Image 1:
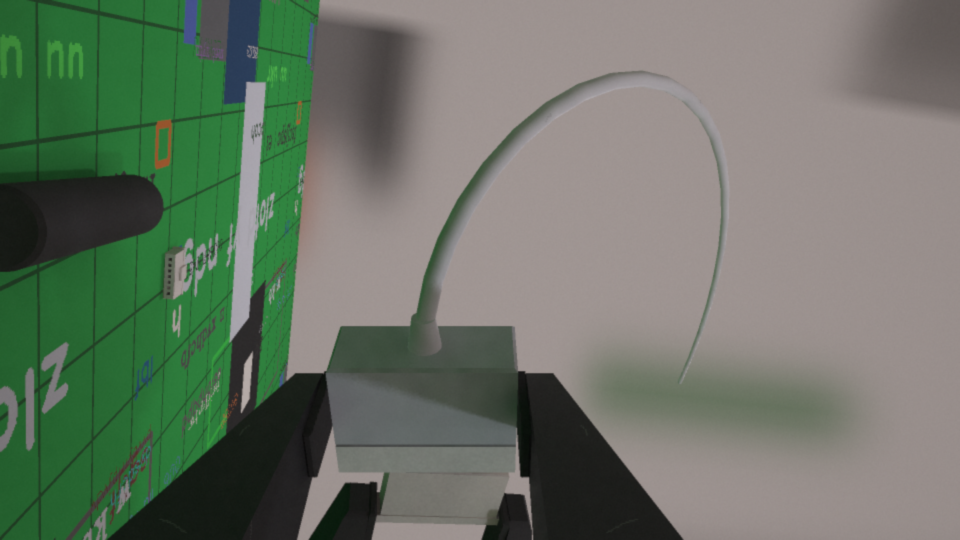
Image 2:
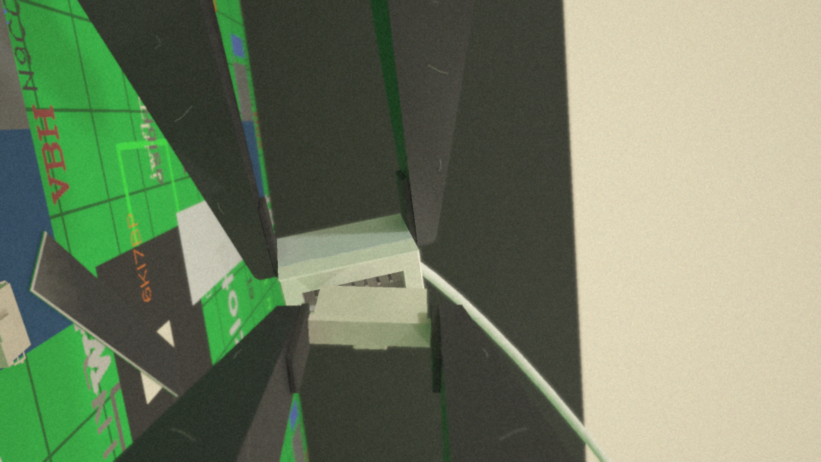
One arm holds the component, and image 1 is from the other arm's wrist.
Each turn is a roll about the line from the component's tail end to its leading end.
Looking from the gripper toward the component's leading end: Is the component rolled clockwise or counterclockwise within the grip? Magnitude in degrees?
2° clockwise
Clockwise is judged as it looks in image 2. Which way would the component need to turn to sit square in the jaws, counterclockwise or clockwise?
Counterclockwise
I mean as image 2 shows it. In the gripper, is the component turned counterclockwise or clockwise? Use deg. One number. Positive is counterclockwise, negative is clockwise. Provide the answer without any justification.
-2
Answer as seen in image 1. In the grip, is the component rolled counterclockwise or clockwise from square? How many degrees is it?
2° counterclockwise
